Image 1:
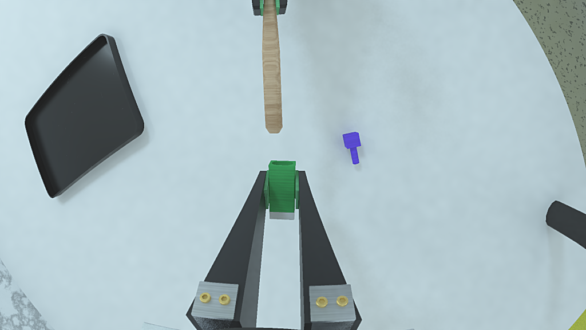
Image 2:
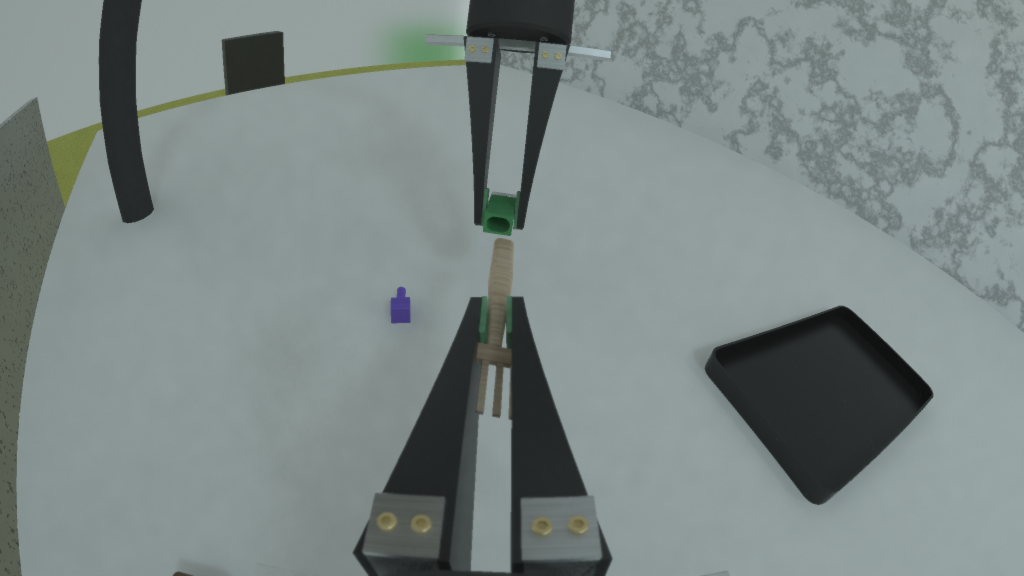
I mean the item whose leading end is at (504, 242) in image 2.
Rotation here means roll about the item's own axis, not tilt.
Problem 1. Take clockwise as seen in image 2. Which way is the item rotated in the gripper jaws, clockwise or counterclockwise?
Clockwise
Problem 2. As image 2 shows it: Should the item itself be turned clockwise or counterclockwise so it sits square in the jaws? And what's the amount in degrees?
Counterclockwise, 13 degrees
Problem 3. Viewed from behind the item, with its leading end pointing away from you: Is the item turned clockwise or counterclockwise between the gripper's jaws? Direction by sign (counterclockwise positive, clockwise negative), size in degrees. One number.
-13
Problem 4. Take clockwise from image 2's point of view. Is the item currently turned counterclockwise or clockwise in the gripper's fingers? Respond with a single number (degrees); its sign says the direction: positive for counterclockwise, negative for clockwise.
-13
